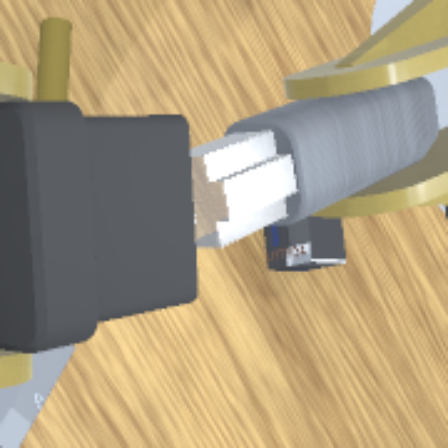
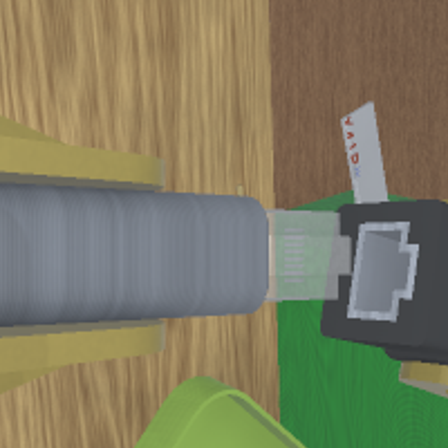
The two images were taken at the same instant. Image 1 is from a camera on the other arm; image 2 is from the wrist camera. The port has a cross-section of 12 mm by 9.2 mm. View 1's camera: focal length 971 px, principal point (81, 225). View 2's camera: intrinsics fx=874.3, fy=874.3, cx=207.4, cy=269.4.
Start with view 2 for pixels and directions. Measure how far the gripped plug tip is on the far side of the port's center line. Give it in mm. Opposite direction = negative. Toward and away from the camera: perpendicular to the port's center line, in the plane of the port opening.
+0.1
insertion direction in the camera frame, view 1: [-0.72, 0.09, -0.68]
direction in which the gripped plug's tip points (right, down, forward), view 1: [-0.70, 0.28, -0.66]
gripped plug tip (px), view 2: (322, 255)
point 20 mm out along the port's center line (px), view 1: (233, 198)
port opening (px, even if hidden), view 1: (127, 210)
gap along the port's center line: 11.5 mm
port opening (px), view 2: (377, 270)
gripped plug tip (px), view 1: (190, 203)
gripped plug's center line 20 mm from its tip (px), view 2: (208, 255)
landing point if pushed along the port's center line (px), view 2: (377, 270)
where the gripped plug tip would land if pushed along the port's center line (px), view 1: (126, 210)
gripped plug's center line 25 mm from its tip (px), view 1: (301, 156)
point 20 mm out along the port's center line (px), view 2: (278, 242)
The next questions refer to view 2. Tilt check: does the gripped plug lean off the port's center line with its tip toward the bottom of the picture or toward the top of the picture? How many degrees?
up, 11°
